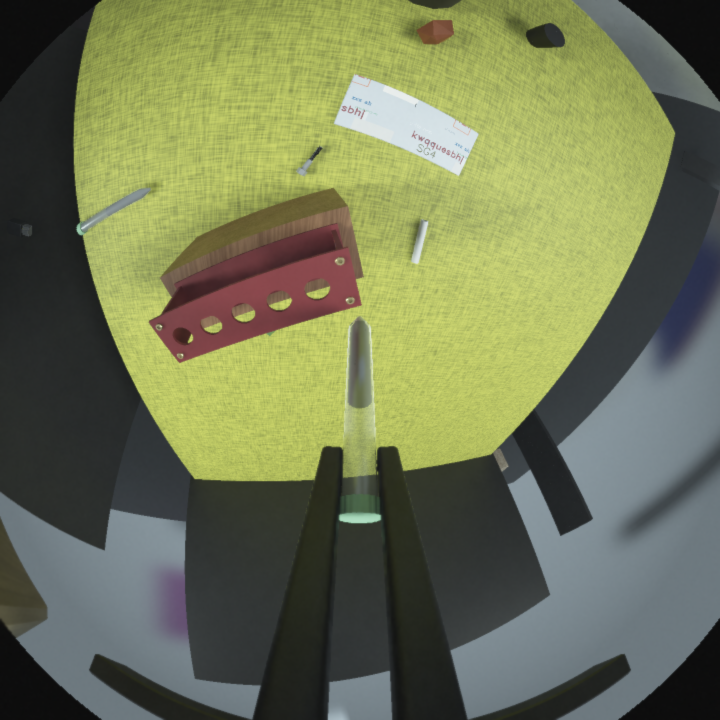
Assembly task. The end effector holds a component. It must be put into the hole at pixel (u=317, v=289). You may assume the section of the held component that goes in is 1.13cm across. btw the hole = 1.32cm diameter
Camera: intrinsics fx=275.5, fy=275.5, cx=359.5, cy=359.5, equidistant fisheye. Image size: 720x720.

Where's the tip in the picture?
[359, 318]

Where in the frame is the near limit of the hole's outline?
[314, 278]

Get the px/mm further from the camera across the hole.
1.7

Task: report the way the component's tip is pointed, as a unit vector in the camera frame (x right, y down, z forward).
[0.00, -0.68, 0.73]

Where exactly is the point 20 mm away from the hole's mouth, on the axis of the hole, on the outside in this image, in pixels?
[320, 310]

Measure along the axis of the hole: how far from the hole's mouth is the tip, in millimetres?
5.1 mm

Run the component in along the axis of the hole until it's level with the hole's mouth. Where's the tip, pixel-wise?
[358, 312]

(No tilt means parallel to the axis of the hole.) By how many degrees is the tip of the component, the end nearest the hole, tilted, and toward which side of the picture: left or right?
10° to the right

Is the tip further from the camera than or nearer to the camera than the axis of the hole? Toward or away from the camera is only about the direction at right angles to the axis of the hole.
further

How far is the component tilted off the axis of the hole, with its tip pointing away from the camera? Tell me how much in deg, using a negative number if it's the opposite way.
2
